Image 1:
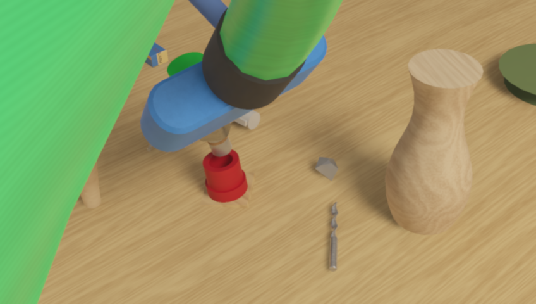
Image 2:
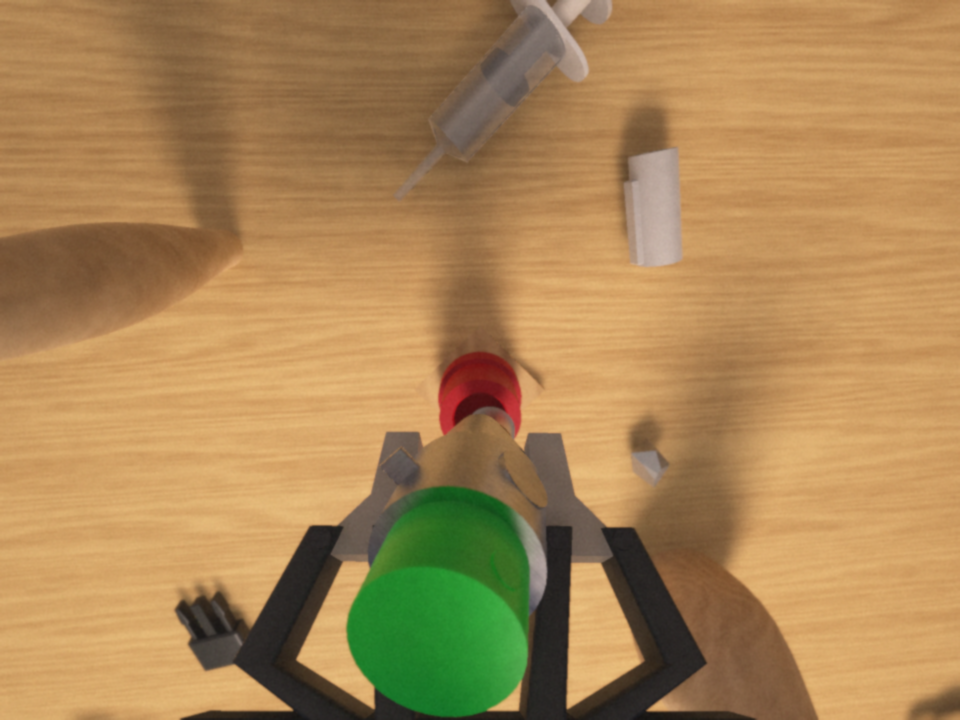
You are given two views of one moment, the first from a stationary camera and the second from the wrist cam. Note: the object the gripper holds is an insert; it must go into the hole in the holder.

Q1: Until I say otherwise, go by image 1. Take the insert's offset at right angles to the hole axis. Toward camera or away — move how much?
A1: 1.4 mm toward the camera.

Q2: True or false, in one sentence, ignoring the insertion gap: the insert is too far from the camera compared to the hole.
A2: True, it is too far from the camera.

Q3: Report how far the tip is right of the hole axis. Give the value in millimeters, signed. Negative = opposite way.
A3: 3.1

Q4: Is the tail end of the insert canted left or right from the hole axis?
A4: Left

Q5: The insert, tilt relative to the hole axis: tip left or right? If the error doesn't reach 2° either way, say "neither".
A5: Right

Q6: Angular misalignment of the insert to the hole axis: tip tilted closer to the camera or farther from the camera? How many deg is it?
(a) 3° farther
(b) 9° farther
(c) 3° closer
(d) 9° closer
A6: a

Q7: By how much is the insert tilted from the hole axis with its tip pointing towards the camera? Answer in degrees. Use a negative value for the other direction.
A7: -3
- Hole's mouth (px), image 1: [220, 159]
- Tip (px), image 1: [222, 149]
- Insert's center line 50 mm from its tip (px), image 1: [201, 99]
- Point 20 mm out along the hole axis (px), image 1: [215, 139]
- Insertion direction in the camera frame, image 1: [0.14, 0.77, 0.62]
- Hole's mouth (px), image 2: [480, 418]
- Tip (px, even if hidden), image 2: [490, 428]
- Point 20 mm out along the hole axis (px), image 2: [481, 445]
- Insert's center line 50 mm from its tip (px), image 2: [466, 521]
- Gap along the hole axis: 8.1 mm
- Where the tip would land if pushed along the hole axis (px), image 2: [490, 419]
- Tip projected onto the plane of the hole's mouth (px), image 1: [224, 157]

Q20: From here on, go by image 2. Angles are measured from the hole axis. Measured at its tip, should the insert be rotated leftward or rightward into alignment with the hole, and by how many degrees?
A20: Leftward, 8°

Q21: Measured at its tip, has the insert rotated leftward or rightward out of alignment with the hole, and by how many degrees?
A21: Rightward, 8°
